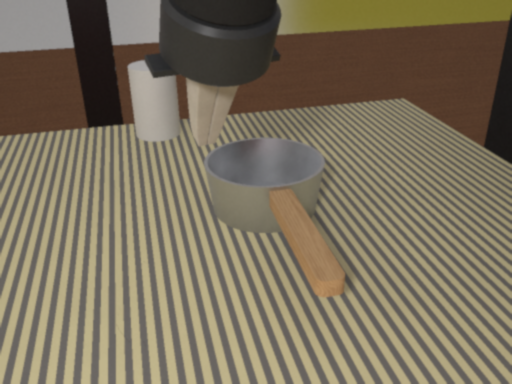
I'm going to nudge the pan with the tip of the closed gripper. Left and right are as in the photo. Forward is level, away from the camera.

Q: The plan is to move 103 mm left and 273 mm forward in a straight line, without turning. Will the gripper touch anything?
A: No
